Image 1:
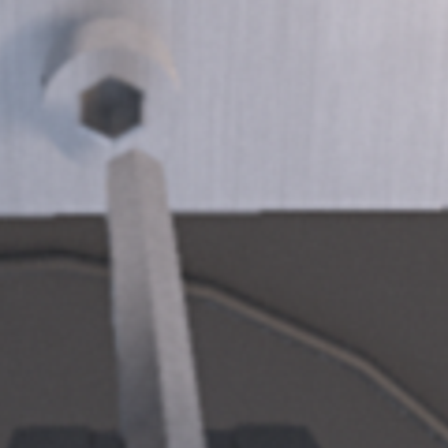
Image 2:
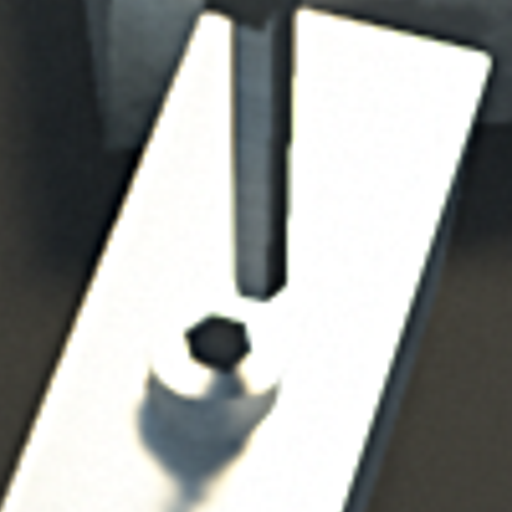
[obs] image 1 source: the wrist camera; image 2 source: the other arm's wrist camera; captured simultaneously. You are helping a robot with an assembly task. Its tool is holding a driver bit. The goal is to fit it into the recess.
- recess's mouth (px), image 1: (111, 110)
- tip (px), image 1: (133, 175)
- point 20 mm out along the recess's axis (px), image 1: (123, 228)
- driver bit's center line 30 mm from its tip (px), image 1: (154, 364)
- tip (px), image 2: (258, 284)
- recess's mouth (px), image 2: (218, 341)
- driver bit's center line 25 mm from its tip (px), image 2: (262, 72)
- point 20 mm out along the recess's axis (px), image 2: (234, 187)
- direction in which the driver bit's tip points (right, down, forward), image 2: [0.07, 0.52, 0.85]
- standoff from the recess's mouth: 7.0 mm
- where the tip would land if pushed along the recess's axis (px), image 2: (252, 335)
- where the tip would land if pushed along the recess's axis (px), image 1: (129, 137)
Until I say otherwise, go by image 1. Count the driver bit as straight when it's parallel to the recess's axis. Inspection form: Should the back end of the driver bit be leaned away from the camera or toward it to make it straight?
The back end should be leaned 4° away from the camera.
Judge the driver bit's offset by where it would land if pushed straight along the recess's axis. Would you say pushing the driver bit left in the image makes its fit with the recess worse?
No
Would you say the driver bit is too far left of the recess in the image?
No
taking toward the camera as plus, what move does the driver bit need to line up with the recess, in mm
+2.6 mm
